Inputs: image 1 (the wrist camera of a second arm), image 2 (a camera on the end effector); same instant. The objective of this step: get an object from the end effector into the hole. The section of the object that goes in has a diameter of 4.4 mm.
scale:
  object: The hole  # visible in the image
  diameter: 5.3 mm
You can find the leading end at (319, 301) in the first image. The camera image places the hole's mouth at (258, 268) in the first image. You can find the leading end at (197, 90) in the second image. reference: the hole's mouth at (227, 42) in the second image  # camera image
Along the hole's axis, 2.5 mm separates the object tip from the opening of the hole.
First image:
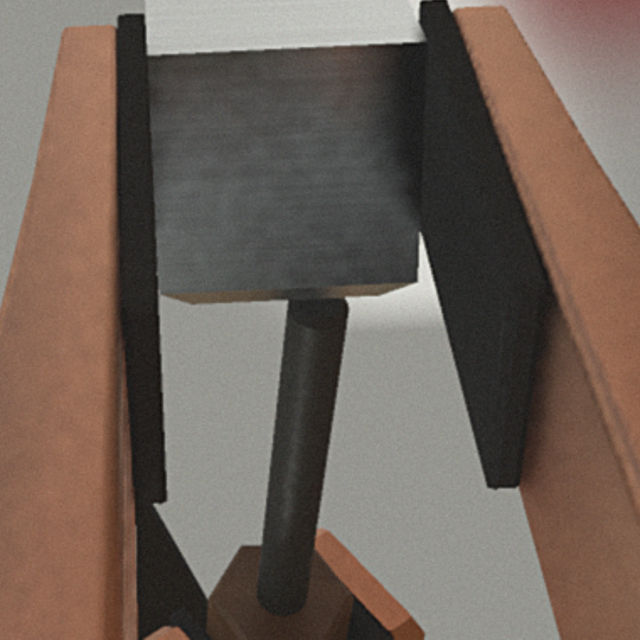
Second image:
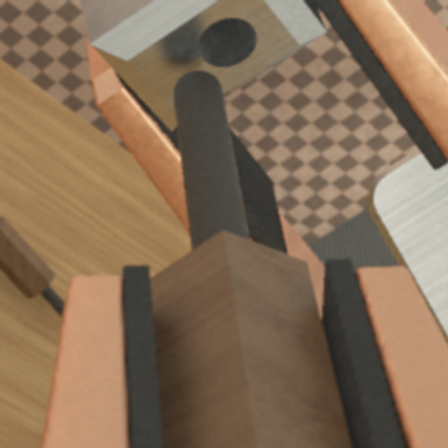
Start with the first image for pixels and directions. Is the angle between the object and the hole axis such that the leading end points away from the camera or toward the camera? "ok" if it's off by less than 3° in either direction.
toward
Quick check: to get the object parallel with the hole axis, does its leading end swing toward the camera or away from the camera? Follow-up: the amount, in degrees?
away, 16°
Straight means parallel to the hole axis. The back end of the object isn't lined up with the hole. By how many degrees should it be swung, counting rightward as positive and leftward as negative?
+4°
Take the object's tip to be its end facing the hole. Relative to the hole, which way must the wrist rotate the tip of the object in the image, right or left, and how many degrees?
Left, 4 degrees
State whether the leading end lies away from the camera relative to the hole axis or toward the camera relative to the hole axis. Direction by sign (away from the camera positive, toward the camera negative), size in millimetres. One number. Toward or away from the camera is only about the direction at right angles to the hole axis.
-0.3
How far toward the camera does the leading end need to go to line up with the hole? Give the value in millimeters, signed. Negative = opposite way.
-0.3
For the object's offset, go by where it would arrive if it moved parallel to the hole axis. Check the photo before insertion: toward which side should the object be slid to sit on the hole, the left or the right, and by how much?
The left, 4.3 mm
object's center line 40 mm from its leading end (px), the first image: (279, 613)
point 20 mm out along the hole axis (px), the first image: (261, 497)
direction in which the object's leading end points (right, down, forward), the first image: [0.01, -0.72, -0.69]
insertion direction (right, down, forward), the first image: [-0.05, -0.89, -0.46]
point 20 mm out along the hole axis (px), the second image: (274, 194)
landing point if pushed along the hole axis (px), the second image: (192, 73)
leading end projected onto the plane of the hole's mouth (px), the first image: (319, 270)
